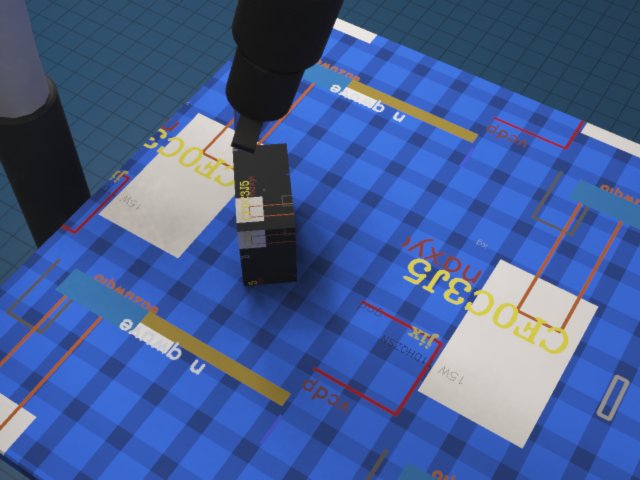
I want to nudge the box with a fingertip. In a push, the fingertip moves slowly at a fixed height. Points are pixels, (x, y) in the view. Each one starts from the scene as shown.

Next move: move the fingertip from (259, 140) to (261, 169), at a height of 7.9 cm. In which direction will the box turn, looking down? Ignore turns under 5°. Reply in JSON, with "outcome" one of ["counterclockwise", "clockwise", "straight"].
{"outcome": "straight"}

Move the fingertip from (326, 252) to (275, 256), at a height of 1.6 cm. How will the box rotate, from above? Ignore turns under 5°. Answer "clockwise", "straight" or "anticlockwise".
clockwise

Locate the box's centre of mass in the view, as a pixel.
(265, 214)
